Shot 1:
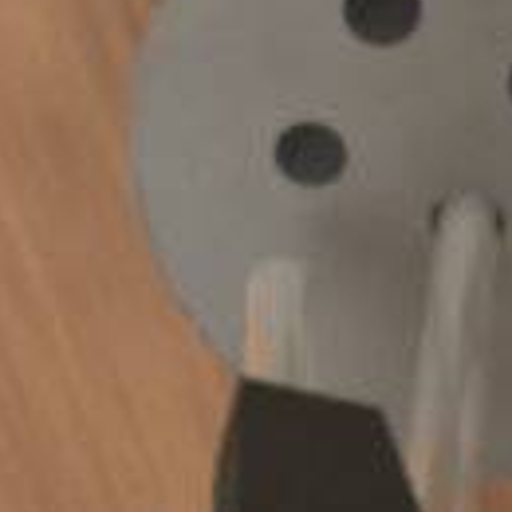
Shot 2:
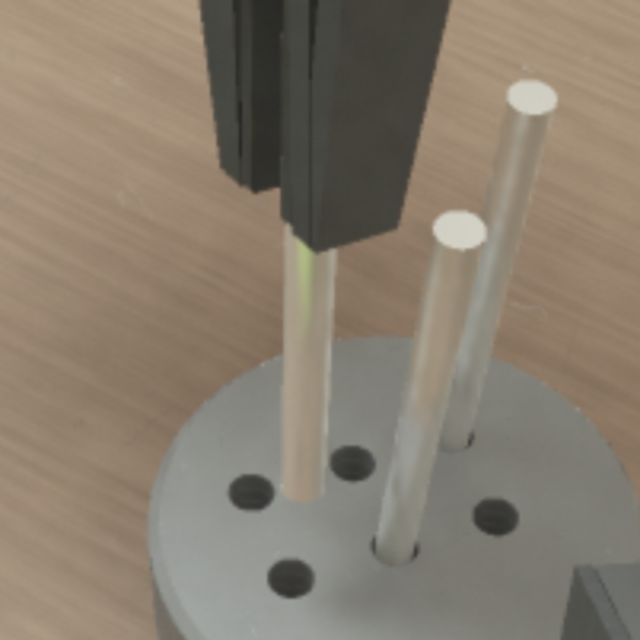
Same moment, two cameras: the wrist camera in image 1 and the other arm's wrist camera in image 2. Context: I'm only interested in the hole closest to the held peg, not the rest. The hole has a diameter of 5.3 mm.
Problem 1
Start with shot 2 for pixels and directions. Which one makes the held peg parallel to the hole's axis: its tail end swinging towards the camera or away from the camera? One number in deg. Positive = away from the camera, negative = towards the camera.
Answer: -12.5
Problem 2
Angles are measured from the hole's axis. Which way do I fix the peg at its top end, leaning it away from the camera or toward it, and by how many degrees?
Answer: Toward the camera, 12.5°
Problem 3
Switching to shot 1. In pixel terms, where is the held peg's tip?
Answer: x=281, y=288
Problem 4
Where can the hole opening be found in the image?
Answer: x=310, y=155
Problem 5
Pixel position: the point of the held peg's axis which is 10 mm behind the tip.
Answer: x=281, y=359
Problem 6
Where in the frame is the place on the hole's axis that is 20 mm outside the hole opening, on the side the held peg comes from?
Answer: x=274, y=322
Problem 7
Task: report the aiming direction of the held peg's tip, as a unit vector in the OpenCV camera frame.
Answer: [0.00, -0.54, 0.84]
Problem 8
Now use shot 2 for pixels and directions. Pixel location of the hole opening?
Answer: x=291, y=578
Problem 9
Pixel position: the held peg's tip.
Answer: x=302, y=488
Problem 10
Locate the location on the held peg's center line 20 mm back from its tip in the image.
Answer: x=309, y=294
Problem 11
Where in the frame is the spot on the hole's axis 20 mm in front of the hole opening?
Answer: x=301, y=451
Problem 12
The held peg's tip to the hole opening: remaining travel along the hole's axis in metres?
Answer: 0.0155 m
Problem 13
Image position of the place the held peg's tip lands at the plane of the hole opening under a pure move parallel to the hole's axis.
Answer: x=294, y=582
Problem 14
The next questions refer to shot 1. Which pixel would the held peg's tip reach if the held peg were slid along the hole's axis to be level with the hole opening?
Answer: x=308, y=162
